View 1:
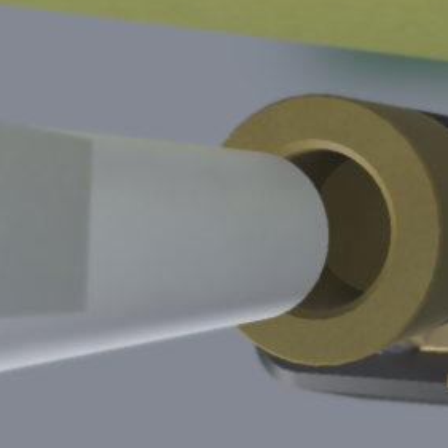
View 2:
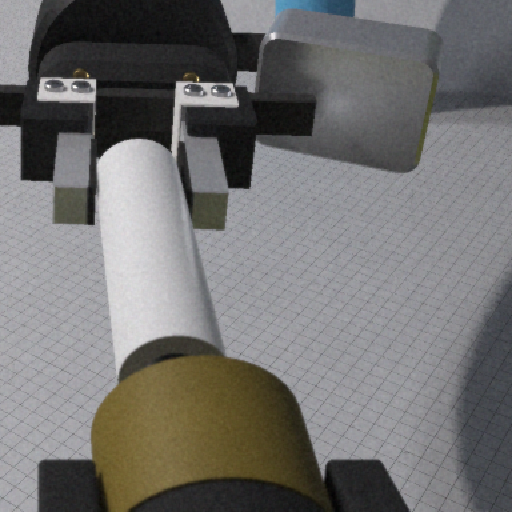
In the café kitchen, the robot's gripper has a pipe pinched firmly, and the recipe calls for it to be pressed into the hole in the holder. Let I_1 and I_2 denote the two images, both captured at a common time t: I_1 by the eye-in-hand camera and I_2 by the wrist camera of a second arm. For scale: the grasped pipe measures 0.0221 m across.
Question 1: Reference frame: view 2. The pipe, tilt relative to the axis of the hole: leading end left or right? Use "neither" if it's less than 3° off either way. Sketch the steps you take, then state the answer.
Leading end at (173, 378)
50 mm back along its center line: (147, 232)
If it were straight, that would be at (147, 227)
The difference has a component of 1.6 px left
At about 4.15 px/mm, that's 1.6 / 4.15 = 0.4 mm
Its tail end leans asin(0.4 / 50) = 0° that way
So: neither

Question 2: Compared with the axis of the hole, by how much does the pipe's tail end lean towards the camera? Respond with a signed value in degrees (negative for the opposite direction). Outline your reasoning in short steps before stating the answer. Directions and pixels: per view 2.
Leading end at (173, 378)
50 mm back along its center line: (147, 232)
If it were straight, that would be at (147, 227)
The difference has a component of 4.8 px away from the camera
At about 3.33 px/mm, that's 4.8 / 3.33 = 1.4 mm
Its tail end leans asin(1.4 / 50) = 2° that way, so its leading end points towards the camera
So: -2

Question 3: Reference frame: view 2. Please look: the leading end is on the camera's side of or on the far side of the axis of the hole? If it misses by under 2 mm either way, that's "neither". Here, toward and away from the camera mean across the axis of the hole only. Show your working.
View 2: leading end at (173, 378), hole at (195, 432)
View 1: leading end at (252, 235), hole at (311, 229)
Let g be the gap along the axis, d the offset away from view 2's camera, and s the offset to the right in view 2
s ≈ -2.3 mm
In view 2 it looks 10.4 mm out along the axis: 0.75 g - 0.66 d - 0.01 s = 10.4
In view 1 it looks -0.1 mm across the axis (down is positive): -0.95 d + 0.3 s = -0.1
Solving: g = 13.3 mm, d = -0.6 mm
So: neither

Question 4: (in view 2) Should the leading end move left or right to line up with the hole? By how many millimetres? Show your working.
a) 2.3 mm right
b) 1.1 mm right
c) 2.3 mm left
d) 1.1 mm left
Leading end at (173, 378), hole at (195, 432)
Gap along the axis ≈ 13.2 mm
Pushed straight in, it lands at (182, 431)
Its miss has a component of 12.4 px left
Scale that way ≈ 5.46 px/mm
Offset = 12.4 / 5.46 = 2.3 mm
So: a

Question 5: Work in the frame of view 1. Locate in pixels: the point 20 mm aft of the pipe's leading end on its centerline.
(167, 238)

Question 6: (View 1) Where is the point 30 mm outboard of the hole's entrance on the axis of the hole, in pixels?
(200, 241)

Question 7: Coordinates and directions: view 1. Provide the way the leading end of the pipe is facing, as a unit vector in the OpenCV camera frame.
[0.42, 0.03, 0.91]

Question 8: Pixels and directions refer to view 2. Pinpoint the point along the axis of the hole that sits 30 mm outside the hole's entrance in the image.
(175, 321)

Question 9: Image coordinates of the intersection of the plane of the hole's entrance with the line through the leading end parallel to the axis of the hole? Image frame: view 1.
(296, 230)

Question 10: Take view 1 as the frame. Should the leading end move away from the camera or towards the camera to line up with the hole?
Towards

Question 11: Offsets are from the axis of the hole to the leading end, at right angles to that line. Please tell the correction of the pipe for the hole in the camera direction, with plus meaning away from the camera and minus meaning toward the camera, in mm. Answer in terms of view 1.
-2.4 mm
